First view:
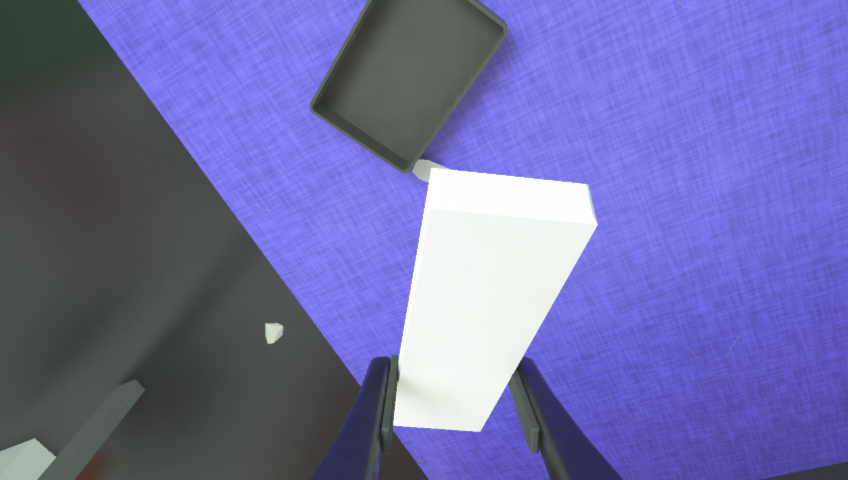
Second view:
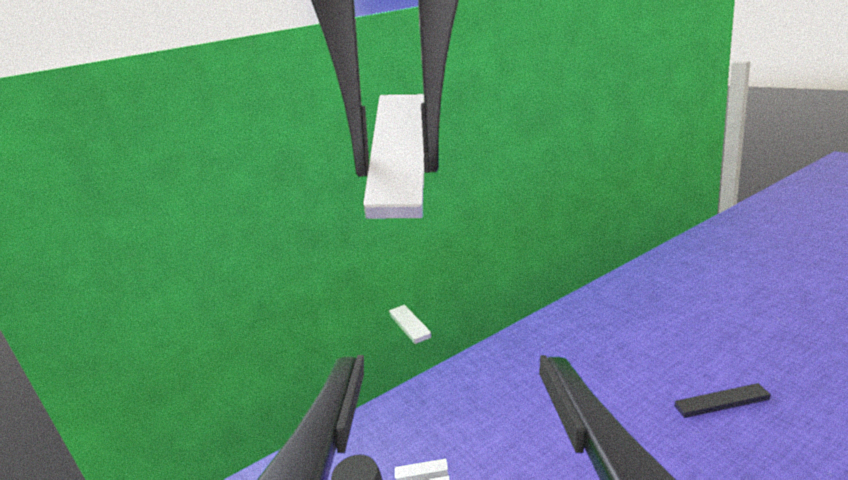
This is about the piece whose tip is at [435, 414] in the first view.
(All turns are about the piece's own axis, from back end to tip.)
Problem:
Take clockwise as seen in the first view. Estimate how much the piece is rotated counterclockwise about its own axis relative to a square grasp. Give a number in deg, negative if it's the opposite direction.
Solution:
-2
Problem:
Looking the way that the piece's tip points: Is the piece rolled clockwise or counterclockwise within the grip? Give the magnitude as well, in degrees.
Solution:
2 degrees clockwise
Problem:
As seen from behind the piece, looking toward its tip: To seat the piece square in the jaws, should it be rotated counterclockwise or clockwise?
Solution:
Counterclockwise
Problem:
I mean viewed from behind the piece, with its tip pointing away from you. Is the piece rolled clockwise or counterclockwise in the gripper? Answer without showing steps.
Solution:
Clockwise
